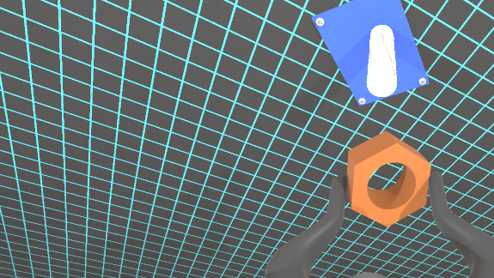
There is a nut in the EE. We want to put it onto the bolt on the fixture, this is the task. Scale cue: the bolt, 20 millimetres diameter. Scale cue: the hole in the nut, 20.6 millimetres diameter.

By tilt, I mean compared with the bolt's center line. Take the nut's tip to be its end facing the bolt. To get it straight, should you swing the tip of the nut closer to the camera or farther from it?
closer
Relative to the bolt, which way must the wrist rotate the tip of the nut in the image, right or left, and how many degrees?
Right, 14 degrees
